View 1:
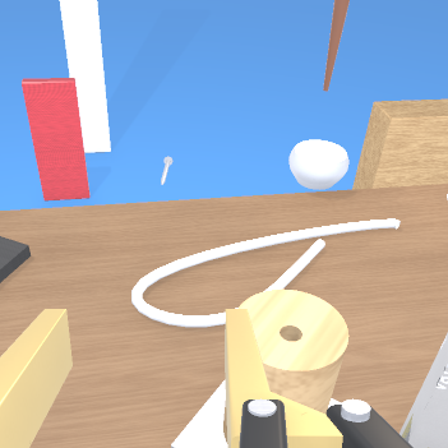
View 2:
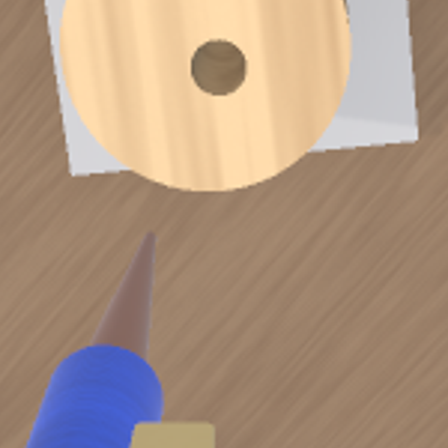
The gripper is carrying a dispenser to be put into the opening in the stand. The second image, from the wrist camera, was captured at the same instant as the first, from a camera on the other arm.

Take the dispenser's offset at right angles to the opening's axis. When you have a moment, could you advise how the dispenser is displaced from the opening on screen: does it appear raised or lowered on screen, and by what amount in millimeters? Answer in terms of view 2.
Lowered, 1.0 mm
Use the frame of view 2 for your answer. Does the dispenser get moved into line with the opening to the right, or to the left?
right
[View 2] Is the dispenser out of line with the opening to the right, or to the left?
left
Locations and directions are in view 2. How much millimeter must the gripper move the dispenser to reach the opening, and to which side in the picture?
3.5 mm to the right
